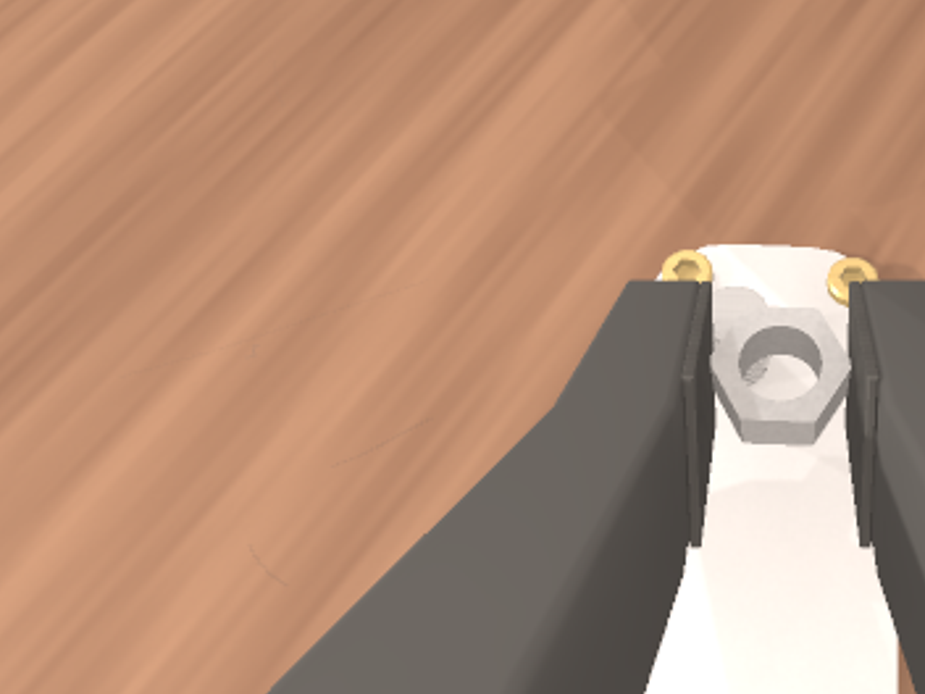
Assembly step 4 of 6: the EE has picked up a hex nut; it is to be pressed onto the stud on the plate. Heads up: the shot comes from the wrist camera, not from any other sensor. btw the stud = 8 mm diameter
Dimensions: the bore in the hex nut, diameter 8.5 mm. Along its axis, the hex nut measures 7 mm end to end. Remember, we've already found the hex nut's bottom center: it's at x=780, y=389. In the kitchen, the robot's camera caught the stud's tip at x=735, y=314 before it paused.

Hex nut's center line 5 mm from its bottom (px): x=780, y=370
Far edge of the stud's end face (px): x=735, y=285
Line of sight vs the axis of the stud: 29°
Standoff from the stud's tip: 1.6 mm
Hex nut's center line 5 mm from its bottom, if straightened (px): x=781, y=370
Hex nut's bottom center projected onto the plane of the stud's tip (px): x=780, y=396
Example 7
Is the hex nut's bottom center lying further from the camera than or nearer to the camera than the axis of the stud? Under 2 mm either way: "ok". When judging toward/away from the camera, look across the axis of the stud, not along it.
Nearer
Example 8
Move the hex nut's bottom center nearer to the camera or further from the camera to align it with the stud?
Further
